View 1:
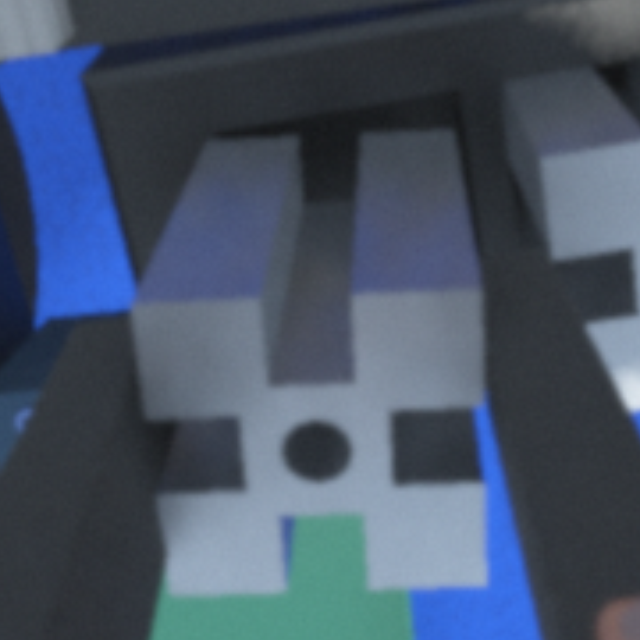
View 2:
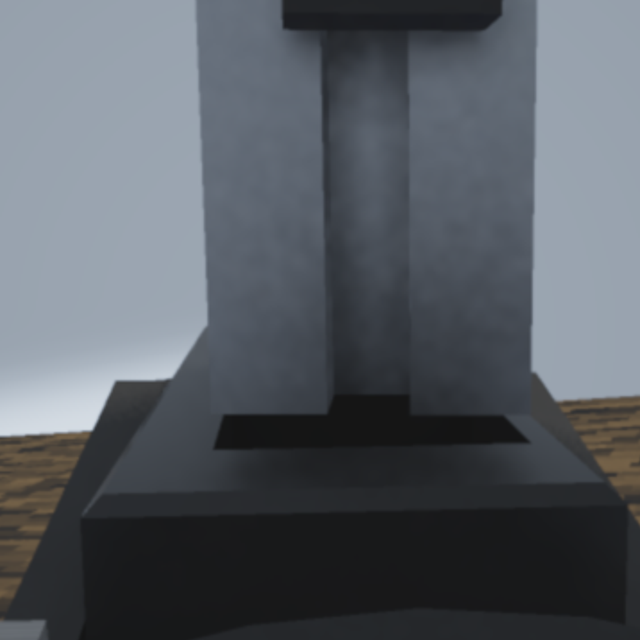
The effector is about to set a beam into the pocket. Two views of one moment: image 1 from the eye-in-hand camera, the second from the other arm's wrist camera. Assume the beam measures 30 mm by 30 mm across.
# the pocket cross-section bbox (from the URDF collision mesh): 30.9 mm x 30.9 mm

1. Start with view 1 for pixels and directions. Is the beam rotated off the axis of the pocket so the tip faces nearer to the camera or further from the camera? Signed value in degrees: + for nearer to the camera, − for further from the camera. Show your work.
Tip at (337, 251)
50 mm back along its center line: (318, 437)
If it were straight, that would be at (337, 437)
The difference has a component of 0.1 px further from the camera
At about 9.66 px/mm, that's 0.1 / 9.66 = 0.0 mm
Its back end leans asin(0.0 / 50) = 0° that way
So: 0
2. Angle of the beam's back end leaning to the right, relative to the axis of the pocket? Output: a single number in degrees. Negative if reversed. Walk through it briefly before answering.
Tip at (337, 251)
50 mm back along its center line: (318, 437)
If it were straight, that would be at (337, 437)
The difference has a component of 18.8 px to the left
At about 10.92 px/mm, that's 18.8 / 10.92 = 1.7 mm
Its back end leans asin(1.7 / 50) = 2° that way, so its tip points to the right
So: -2
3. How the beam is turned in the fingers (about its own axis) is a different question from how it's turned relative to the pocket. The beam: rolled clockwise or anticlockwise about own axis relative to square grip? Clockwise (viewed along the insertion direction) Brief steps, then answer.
Across its tip, its midline runs from (219, 256) to (455, 246)
Square in the fingers, that would run from (221, 269) to (454, 233)
So it's rolled about 7° clockwise
So: Clockwise
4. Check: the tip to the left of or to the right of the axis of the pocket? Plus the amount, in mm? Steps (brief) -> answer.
Tip at (337, 251), pocket at (357, 227)
Gap along the axis ≈ 4.2 mm
Pushed straight in, it lands at (337, 240)
Its miss has a component of 20.3 px to the left
Scale that way ≈ 7.74 px/mm
Offset = 20.3 / 7.74 = 2.6 mm
So: 2.6 mm left
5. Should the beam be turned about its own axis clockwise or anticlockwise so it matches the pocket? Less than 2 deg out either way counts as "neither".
Anticlockwise
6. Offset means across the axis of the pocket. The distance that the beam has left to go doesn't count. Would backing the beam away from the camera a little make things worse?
Yes
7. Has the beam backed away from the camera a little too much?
Yes
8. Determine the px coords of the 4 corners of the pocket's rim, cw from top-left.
(213, 132), (459, 89), (491, 317), (263, 354)
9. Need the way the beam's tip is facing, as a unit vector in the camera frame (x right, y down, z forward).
[0.02, -0.41, 0.91]
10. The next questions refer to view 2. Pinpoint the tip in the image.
(373, 380)
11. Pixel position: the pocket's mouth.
(361, 412)
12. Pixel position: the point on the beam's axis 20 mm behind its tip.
(371, 194)
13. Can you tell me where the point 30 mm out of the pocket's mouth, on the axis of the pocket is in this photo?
(358, 140)
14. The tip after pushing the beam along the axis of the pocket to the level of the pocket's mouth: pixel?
(374, 418)
